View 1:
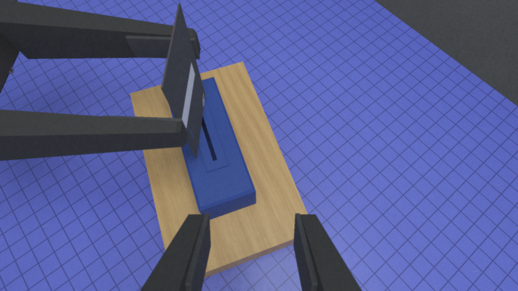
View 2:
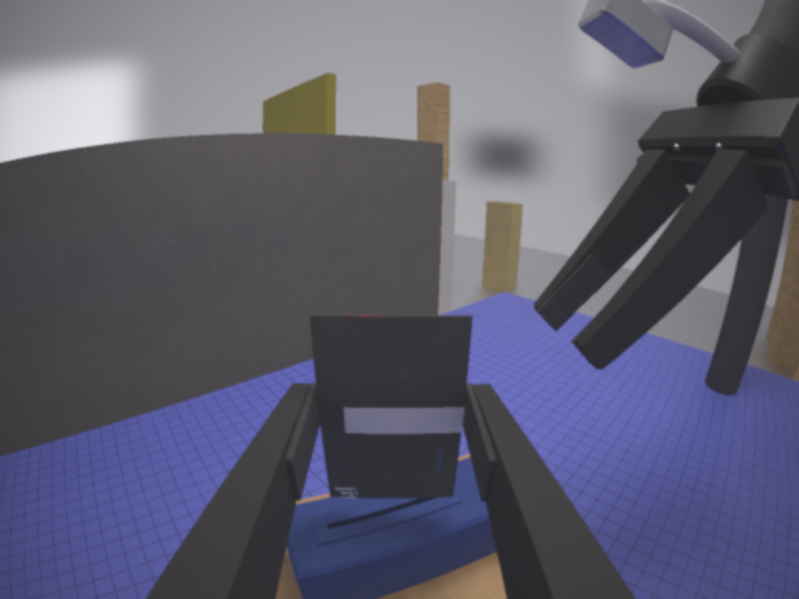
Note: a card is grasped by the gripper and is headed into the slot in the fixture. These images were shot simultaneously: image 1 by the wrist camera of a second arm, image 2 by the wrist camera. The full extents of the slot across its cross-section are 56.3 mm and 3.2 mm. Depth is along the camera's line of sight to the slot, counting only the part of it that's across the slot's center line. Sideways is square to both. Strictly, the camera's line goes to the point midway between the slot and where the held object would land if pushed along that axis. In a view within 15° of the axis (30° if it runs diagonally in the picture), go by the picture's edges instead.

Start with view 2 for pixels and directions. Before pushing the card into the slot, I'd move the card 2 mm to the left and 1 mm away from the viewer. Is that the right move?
Not yet. Twist the card 22.3° anticlockwise, as seen from its back end. Then make that move, and push it straight in.
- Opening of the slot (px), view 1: (204, 128)
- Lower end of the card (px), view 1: (200, 124)
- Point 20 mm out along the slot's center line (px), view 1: (200, 116)
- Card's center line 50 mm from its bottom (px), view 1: (186, 85)
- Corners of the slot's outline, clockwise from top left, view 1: (193, 100), (197, 99), (217, 159), (213, 161)
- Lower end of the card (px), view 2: (391, 498)
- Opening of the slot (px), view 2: (387, 511)
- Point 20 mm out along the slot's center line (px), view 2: (386, 481)
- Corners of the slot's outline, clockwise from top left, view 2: (326, 524), (440, 491), (443, 495), (328, 529)
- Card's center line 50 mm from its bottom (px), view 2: (391, 406)
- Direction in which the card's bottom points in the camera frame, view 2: [-0.01, 0.95, 0.32]
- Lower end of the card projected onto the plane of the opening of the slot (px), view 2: (391, 512)
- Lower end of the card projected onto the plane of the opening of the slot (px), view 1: (203, 131)
